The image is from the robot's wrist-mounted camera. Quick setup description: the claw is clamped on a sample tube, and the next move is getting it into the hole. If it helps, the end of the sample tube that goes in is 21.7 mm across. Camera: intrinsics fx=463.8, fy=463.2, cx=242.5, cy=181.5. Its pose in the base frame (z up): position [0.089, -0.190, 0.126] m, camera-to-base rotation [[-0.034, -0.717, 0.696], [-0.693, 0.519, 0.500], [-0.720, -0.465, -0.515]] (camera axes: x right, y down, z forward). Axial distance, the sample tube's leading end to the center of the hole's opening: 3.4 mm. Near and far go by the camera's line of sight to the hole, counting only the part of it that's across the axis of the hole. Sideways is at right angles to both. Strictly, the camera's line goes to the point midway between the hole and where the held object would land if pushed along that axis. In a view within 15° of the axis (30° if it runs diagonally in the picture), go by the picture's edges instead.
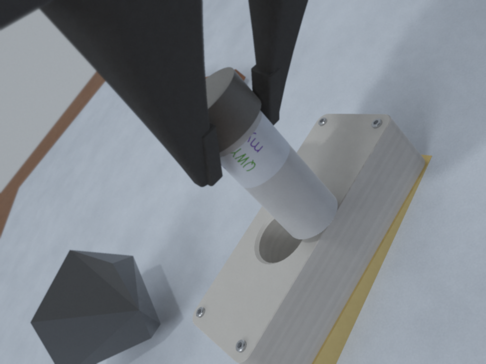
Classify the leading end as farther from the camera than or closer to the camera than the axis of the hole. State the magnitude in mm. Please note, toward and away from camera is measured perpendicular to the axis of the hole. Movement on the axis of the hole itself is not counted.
13.4 mm closer
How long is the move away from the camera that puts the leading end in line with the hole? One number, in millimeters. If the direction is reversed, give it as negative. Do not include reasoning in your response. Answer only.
13.4
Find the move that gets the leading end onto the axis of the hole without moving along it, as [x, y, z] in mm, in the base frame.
[4.2, 18.6, 1.2]
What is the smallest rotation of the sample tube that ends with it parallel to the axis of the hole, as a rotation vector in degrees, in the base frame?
[-3, -4, 0]
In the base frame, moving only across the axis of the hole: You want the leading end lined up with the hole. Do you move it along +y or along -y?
+y
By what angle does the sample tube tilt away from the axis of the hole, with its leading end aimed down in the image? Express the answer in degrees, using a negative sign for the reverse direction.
4
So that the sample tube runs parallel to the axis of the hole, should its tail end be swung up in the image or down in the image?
Down
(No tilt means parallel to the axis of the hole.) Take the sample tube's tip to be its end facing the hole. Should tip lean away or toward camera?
away
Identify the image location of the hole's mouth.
(279, 234)
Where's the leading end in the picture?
(313, 216)
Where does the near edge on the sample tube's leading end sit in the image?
(327, 227)
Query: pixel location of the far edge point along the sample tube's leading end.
(301, 207)
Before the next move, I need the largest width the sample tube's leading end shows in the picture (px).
52
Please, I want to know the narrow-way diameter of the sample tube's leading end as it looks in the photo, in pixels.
31
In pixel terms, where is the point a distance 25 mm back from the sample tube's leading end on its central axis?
(274, 174)
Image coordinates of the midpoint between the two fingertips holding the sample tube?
(239, 147)
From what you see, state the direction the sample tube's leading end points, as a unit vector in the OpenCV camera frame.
[0.62, 0.63, 0.46]
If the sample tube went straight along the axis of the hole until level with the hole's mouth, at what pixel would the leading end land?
(319, 221)
